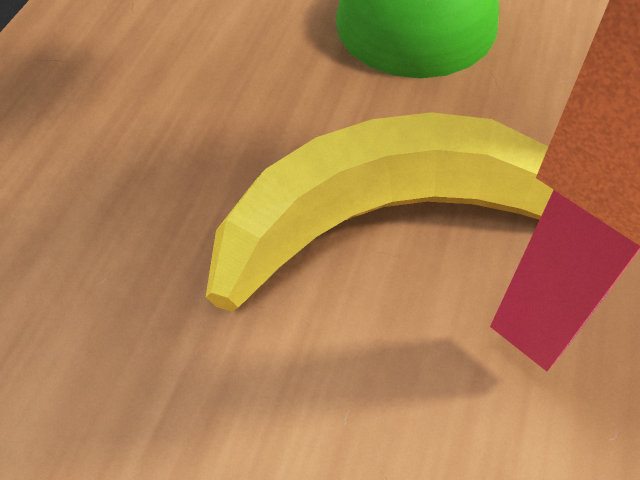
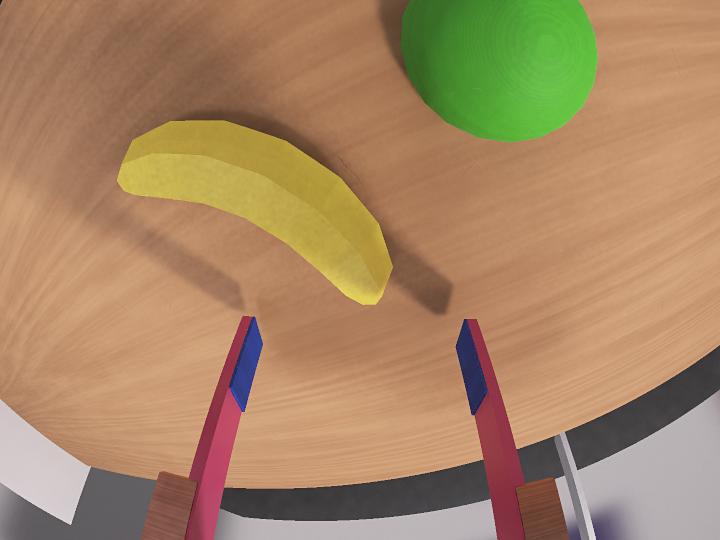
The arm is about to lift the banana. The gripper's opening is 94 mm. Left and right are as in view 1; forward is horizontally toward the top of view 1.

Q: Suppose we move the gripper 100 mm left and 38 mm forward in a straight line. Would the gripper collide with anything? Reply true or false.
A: true
